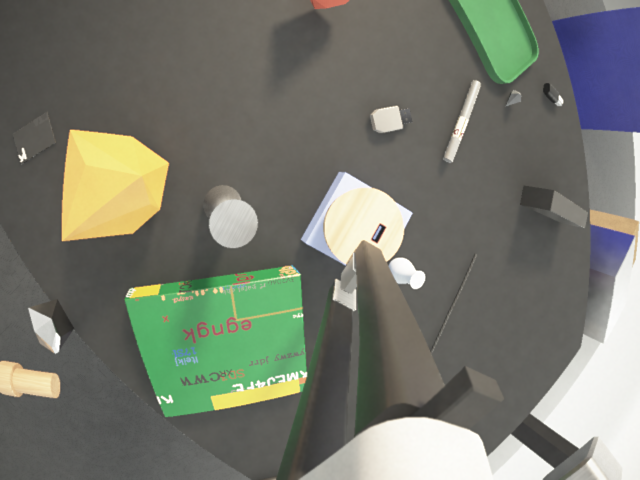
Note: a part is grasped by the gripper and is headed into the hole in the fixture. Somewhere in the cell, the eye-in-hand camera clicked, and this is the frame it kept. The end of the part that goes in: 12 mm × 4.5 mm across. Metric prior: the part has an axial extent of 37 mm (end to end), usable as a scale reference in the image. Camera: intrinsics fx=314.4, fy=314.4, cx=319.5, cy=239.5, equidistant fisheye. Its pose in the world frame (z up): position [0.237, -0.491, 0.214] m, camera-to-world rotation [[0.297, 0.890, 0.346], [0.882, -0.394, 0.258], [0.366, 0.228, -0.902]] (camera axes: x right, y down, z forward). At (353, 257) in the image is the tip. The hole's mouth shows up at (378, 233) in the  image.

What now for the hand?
Tilt the part's rear end 9° right and 16° up in the image, pivoting on its tip. Move the part 18.5 mm right and 14.7 mm up in the image. Then slide it straight in.
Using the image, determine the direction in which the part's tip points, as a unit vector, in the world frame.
[0.06, 0.46, -0.88]
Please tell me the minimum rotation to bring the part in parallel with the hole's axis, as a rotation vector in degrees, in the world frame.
[-14, -11, -7]
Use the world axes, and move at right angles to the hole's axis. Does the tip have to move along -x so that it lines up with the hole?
Yes
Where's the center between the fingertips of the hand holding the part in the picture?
(354, 271)
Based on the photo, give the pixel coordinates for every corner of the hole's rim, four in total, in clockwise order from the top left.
(379, 223), (386, 227), (377, 243), (370, 239)
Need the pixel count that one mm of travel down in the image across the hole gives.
1.5
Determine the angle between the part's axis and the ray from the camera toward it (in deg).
23°
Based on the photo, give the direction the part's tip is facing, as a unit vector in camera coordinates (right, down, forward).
[0.10, -0.33, 0.94]
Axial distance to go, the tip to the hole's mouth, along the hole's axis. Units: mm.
Unclear from nearly end-on: about 0 to 13 mm. A look from the side would help.
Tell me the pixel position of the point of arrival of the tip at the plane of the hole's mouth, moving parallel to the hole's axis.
(351, 255)
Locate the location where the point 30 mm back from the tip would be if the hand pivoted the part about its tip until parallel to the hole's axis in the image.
(363, 263)
